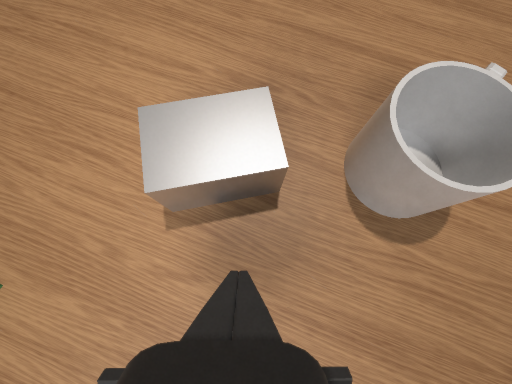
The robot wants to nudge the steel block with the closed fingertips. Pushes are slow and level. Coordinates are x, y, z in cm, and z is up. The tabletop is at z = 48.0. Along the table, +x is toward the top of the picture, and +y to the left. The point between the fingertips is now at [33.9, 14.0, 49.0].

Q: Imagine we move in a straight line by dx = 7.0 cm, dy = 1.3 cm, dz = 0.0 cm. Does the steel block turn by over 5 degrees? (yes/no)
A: no
